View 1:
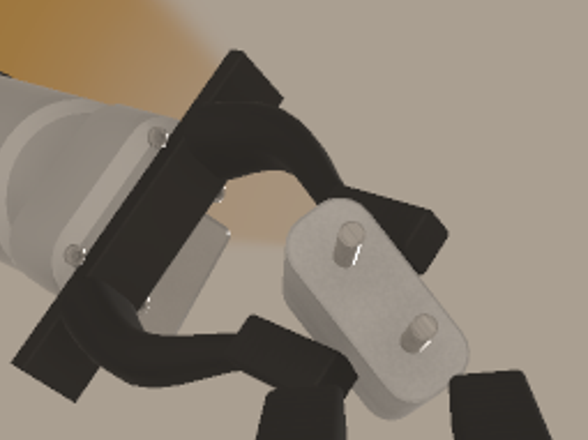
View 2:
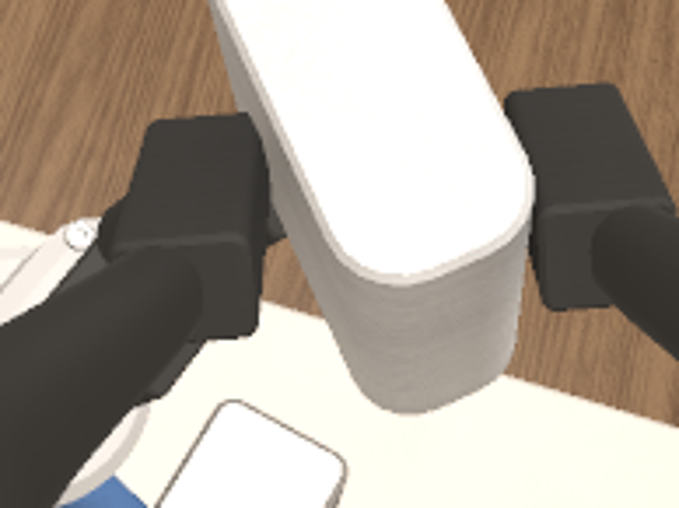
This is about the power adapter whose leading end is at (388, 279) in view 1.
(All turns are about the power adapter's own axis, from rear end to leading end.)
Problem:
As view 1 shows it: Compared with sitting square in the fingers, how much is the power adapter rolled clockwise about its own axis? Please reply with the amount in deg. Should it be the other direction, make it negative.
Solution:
20

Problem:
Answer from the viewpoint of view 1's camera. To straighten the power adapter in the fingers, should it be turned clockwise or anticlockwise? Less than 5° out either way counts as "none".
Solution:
anticlockwise
